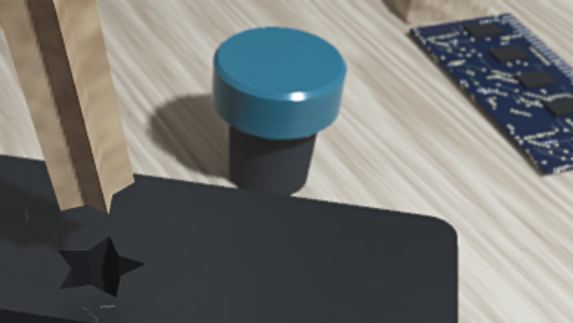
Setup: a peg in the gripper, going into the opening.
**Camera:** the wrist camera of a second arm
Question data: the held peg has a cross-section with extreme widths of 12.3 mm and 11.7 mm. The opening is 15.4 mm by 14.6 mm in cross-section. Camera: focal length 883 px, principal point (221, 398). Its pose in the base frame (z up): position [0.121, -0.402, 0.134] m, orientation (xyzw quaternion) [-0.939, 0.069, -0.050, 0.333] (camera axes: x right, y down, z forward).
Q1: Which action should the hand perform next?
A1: Tilt the peg's top 7.9° to the right and 5.6° away from the viewer, pivoting on its tip. Move the peg 1.4 mm toward the viewer. Then push it straight in.
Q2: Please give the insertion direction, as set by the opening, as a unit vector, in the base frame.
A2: [0.00, 0.00, -1.00]
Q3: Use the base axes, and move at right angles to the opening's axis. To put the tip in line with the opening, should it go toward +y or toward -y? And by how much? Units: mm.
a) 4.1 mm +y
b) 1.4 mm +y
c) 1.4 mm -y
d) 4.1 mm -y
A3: c
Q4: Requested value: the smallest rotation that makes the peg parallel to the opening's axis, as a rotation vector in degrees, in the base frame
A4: [-5, 8, 0]
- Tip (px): (94, 191)
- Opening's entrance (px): (97, 266)
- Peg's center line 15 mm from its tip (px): (73, 113)
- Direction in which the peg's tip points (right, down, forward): [0.08, 0.54, 0.84]
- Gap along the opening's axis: 14.5 mm
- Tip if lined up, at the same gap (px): (92, 197)
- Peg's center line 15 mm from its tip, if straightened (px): (87, 106)
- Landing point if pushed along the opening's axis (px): (99, 261)
